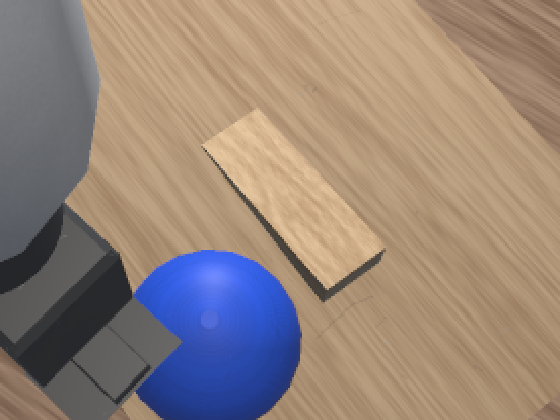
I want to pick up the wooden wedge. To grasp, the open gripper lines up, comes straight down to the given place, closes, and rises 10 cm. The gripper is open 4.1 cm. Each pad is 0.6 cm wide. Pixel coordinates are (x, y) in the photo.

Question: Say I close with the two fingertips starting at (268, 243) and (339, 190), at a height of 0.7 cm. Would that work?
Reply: Yes
